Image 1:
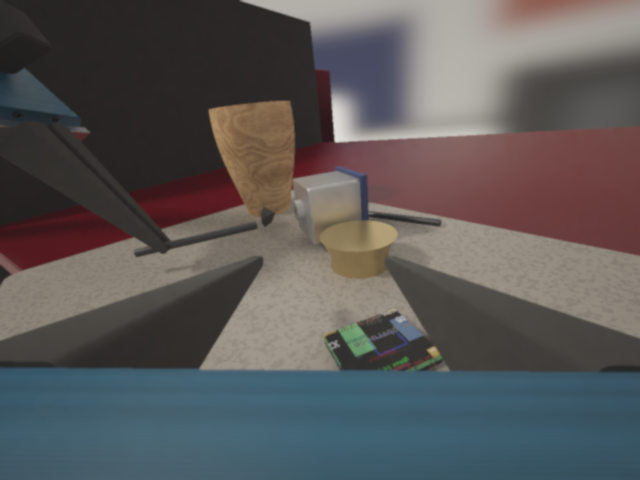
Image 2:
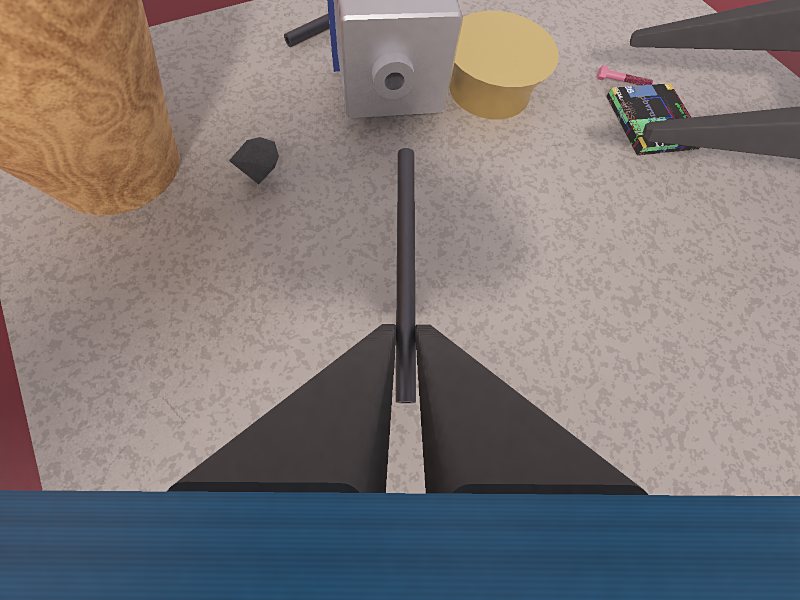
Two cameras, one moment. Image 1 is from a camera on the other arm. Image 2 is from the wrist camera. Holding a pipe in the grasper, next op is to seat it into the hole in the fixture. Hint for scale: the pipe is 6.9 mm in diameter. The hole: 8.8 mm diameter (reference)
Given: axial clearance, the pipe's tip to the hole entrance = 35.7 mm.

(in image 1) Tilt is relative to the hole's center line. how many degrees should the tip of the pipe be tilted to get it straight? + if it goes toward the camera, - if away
-10°

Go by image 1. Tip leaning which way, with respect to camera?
Toward the camera.

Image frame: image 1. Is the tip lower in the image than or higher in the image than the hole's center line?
lower

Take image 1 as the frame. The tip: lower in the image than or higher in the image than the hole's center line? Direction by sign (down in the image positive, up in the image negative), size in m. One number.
0.0049

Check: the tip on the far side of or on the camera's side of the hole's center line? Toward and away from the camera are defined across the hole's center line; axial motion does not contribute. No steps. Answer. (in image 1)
far side

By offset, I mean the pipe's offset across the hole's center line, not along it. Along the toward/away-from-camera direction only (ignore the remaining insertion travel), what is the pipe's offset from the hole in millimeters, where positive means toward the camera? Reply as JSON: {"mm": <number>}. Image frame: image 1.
{"mm": -1.9}

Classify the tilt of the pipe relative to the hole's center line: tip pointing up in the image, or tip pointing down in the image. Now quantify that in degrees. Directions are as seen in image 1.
up, 1°
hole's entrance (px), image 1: (295, 210)
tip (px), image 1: (256, 225)
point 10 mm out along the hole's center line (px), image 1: (284, 213)
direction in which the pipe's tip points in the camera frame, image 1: [0.97, -0.24, 0.10]
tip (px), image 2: (406, 153)
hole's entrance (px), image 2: (394, 81)
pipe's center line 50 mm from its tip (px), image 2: (405, 263)
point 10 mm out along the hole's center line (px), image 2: (398, 97)
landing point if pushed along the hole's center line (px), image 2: (393, 91)
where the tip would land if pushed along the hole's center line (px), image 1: (296, 216)
